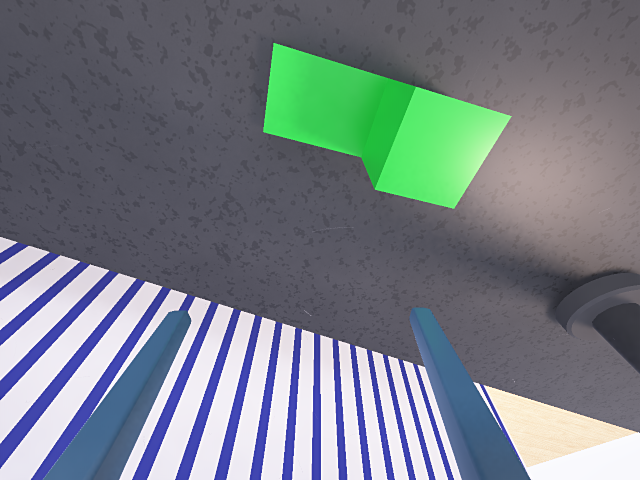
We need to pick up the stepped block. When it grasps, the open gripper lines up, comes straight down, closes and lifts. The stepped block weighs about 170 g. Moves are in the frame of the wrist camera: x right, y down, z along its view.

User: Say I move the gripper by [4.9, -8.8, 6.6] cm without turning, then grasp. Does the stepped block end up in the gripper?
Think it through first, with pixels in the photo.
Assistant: Open fingertips: [309, 159] and [448, 157]
Their height above the table: 1.9 cm
Way in: clear.
The fingers overlap it by 4.7 cm from their tips.
Width at the pads: 5.0 cm
Once gripped, the pads press on it about 10° from head-on.
Weight: about 170 g
Center of mass: [397, 131], 2.1 cm horizontally from the middle of where it's gripped
The pads can hold that.
Answer: Yes
